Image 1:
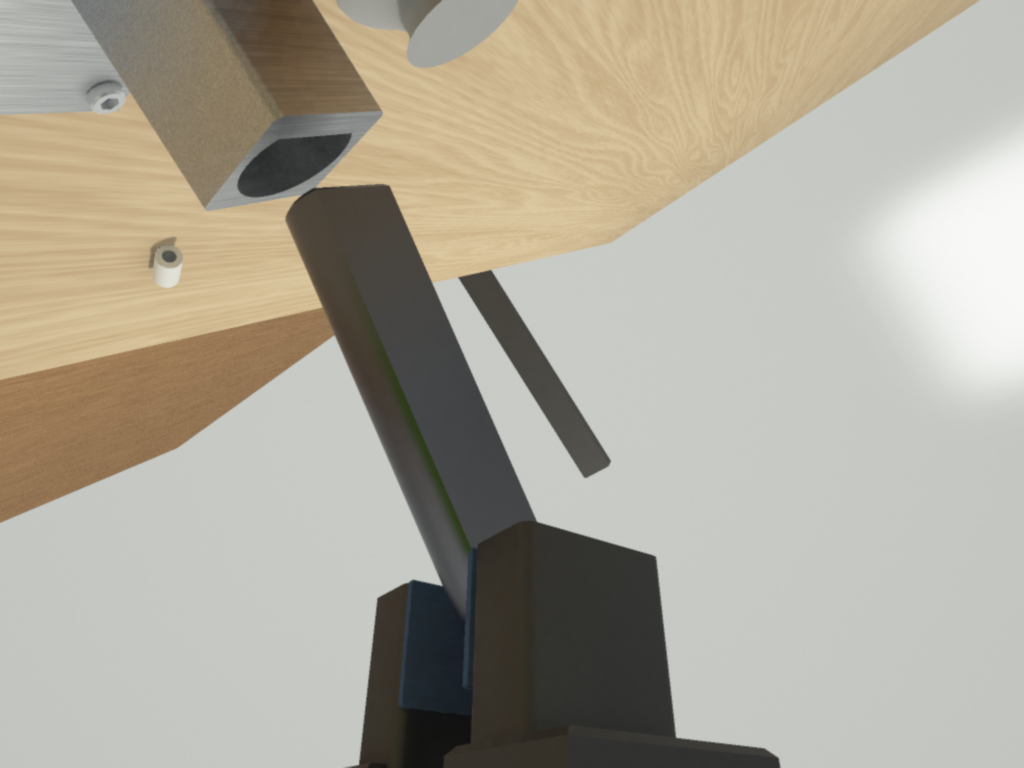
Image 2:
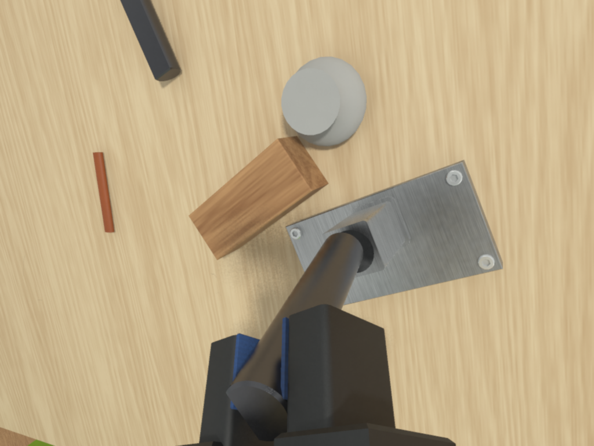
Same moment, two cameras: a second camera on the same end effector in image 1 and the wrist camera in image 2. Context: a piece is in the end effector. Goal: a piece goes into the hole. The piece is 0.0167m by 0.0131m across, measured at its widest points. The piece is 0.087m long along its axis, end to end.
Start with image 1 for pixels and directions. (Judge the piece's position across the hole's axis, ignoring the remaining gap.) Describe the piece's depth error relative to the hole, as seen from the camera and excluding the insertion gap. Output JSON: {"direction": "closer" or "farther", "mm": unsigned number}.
{"direction": "farther", "mm": 2}
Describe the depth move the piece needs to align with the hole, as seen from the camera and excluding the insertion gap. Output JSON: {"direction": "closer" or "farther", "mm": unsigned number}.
{"direction": "closer", "mm": 2}
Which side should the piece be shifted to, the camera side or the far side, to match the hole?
The camera side, 2 mm.
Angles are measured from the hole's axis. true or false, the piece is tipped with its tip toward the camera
false
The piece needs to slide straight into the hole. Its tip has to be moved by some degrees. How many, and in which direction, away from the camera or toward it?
4 degrees, toward the camera.
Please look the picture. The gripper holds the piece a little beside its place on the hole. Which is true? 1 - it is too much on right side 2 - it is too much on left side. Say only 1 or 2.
1
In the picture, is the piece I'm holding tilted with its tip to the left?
No
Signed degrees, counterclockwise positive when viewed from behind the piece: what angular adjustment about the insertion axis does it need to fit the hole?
-7
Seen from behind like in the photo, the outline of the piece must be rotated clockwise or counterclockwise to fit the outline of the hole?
clockwise
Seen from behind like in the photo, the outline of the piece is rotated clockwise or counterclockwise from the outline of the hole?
counterclockwise
